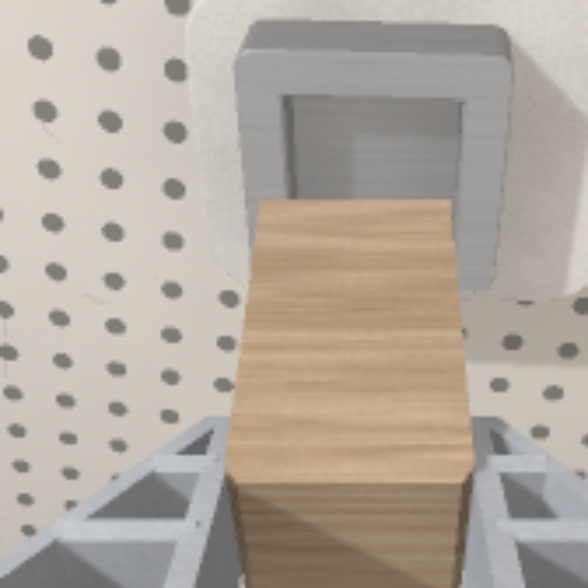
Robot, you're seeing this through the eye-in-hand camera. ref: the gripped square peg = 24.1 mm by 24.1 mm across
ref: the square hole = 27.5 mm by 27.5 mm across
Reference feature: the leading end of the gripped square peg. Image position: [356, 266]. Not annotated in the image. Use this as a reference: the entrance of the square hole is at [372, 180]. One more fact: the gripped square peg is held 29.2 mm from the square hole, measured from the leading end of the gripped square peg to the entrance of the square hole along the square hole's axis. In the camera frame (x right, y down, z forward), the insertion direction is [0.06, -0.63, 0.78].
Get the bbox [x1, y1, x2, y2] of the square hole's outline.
[282, 97, 463, 256]
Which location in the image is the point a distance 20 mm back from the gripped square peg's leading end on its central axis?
[354, 370]
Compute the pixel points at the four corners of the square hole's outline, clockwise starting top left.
[282, 97], [463, 102], [453, 256], [291, 250]
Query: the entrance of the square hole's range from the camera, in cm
16.2 cm
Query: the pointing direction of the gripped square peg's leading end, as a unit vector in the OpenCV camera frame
[0.00, -0.71, 0.70]
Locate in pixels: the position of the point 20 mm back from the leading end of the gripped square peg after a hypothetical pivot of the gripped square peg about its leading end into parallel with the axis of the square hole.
[344, 357]
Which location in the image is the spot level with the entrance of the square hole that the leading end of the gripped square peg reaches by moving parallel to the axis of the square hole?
[370, 165]
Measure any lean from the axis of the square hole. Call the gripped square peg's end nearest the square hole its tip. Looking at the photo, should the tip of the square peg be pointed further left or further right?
It should be pointed further right.
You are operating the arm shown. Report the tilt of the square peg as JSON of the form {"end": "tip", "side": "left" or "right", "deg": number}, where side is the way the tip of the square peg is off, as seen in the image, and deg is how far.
{"end": "tip", "side": "left", "deg": 4}
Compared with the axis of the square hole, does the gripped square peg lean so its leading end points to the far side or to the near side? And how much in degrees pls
6 deg to the near side
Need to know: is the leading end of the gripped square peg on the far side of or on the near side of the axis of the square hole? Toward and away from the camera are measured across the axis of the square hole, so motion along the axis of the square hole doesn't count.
Near side
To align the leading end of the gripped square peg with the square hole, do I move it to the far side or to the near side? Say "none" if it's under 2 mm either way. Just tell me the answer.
Far side
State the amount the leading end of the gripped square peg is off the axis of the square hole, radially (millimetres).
2.8
